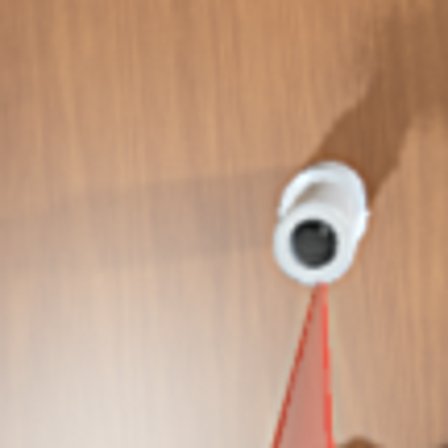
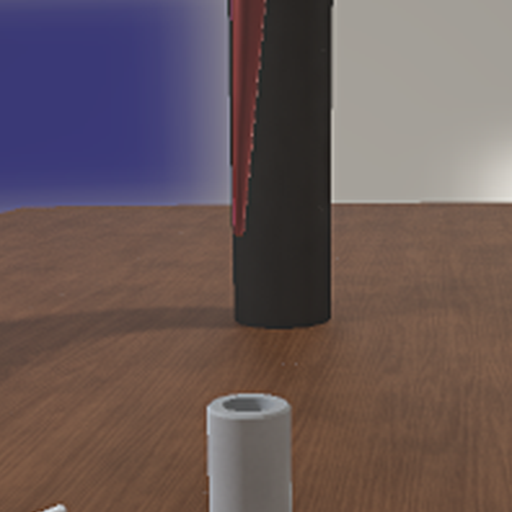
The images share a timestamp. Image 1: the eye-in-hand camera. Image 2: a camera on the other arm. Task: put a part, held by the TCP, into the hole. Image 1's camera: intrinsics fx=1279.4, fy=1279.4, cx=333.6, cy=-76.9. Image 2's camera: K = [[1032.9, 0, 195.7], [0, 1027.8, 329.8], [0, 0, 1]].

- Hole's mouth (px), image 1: (313, 243)
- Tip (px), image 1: (320, 285)
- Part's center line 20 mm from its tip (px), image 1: (312, 354)
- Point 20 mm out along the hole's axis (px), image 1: (307, 260)
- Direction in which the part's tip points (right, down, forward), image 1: [0.03, -0.07, 1.00]
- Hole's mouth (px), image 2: (248, 404)
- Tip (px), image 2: (238, 234)
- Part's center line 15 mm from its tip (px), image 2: (243, 119)
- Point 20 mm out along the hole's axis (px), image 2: (245, 254)
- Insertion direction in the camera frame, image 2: [0.03, 0.98, 0.21]
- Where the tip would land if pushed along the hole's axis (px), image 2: (242, 398)
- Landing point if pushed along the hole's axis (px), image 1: (324, 263)
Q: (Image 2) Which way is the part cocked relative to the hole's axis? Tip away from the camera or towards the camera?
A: Towards
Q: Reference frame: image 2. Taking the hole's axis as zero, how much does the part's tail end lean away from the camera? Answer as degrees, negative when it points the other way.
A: +12
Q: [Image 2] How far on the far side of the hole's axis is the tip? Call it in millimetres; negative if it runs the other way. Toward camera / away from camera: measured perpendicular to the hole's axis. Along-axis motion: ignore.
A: +2.9
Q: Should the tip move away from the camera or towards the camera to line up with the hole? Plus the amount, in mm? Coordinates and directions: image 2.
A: 2.9 mm towards
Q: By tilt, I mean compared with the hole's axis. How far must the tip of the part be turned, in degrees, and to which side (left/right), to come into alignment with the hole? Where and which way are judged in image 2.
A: 4 degrees, right
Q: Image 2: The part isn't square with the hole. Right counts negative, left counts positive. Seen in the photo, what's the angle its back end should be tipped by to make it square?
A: 4°
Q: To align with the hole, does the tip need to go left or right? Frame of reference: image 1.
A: Left
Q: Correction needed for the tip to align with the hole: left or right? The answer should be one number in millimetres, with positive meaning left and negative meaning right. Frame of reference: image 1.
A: +1.5
